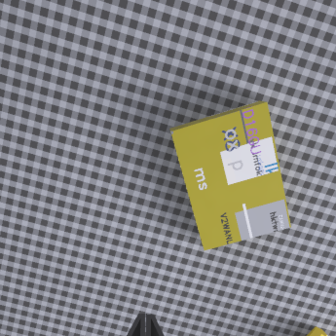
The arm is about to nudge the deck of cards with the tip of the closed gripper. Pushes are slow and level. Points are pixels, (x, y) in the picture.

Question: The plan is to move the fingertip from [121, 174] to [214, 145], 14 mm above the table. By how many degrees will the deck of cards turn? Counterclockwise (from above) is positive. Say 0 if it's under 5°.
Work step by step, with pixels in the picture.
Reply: In the picture, it goes mostly right.
The center of mass is at [230, 178].
The push's line passes above the center of mass.
Pushing right, above the center of mass, turns it clockwise.
Answer: -26
